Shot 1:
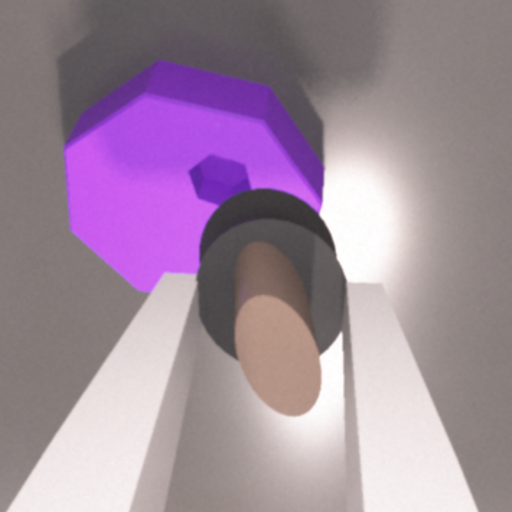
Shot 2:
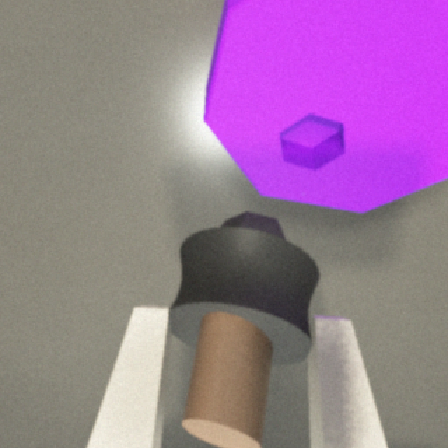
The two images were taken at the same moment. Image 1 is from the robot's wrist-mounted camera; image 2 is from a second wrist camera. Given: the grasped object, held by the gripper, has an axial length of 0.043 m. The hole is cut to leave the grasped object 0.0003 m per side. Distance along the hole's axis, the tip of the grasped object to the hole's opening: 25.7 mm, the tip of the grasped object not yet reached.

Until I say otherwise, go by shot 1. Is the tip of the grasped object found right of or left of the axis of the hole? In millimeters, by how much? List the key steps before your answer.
Tip at (267, 243), hole at (220, 182)
Gap along the axis ≈ 25.7 mm
Pushed straight in, it lands at (276, 173)
Its miss has a component of 53.1 px right
Scale that way ≈ 4.06 px/mm
Offset = 53.1 / 4.06 = 13.1 mm
Final answer: 13.1 mm right
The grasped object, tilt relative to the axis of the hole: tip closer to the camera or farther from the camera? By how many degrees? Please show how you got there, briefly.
If it were straight, the grasped object would be seen about 42° from end-on
It's seen about 25° from end-on
Its tail end leans 42 - 25 = 17° closer to the camera, so its tip points farther from the camera
Final answer: 17° farther
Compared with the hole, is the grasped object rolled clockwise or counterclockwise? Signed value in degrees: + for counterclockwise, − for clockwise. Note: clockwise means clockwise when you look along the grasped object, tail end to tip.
+6
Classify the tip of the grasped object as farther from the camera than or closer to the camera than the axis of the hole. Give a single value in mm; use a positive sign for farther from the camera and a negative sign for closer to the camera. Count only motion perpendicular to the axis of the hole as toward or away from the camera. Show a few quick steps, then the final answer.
Shot 1: tip at (267, 243), hole at (220, 182)
Shot 2: tip at (254, 227), hole at (312, 143)
Let g be the gap along the axis, d the offset away from shot 1's camera, and s the offset to the right in shot 1
s ≈ 13.1 mm
In shot 1 it looks 10.0 mm out along the axis: 0.61 g + 0.79 d - 0.06 s = 10.0
In shot 2 it looks 15.2 mm out along the axis: 0.59 g - 0.73 d - 0.34 s = 15.2
Solving: g = 25.7 mm, d = -6.2 mm
Final answer: -6.2
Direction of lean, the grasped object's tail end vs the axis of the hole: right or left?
Right
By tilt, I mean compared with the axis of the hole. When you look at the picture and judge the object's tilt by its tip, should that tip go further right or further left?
The tip should go further right.
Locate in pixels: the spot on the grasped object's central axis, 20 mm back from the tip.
(272, 288)
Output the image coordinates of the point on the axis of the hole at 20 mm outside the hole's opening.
(208, 235)
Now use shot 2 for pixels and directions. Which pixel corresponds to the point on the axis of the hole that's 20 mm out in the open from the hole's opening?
(321, 198)
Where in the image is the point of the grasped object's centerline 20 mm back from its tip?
(241, 315)
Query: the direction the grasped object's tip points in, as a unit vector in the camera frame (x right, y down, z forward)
[0.20, -0.85, 0.48]
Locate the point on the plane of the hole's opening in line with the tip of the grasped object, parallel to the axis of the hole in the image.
(252, 154)
